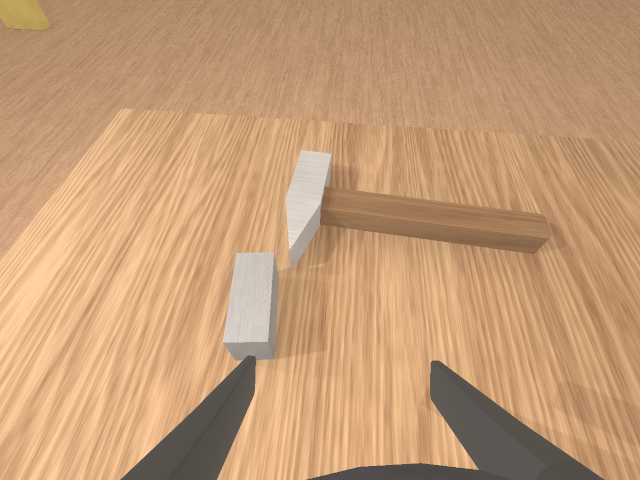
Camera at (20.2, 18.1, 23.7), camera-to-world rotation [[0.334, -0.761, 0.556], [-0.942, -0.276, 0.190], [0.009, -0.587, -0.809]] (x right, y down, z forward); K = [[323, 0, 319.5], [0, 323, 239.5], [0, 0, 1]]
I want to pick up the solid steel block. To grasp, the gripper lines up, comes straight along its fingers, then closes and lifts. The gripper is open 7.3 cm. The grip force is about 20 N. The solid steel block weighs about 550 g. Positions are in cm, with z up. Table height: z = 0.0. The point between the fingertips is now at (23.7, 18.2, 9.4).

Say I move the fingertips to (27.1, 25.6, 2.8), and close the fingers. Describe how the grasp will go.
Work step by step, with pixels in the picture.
Open fingertips: (194, 311) and (301, 314)
Their height above the table: 2.8 cm
Way in: clear.
The fingers overlap it by 1.8 cm from their tips.
Width at the pads: 2.7 cm
Once gripped, the pads press on it head-on.
Weight: about 550 g
Center of mass: (255, 305)
The pads can hold that.
Answer: It's held firmly, and lifts cleanly.
